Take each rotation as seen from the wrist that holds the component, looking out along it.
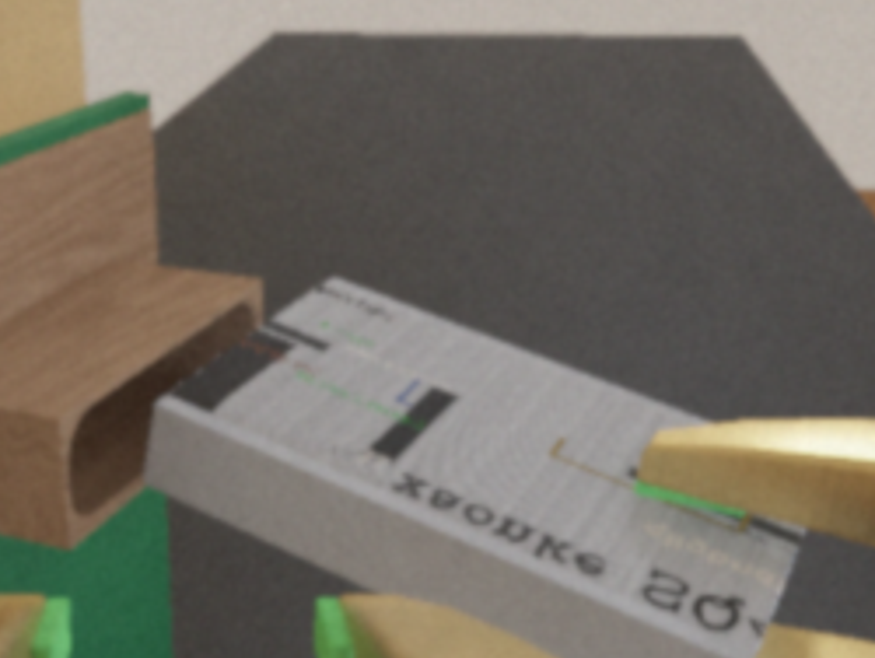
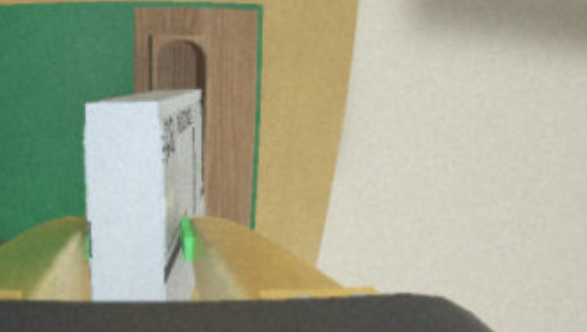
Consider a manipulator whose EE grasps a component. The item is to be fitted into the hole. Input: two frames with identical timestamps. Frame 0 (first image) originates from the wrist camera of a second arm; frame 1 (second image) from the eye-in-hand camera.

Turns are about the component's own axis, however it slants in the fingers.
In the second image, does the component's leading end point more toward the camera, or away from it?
Away
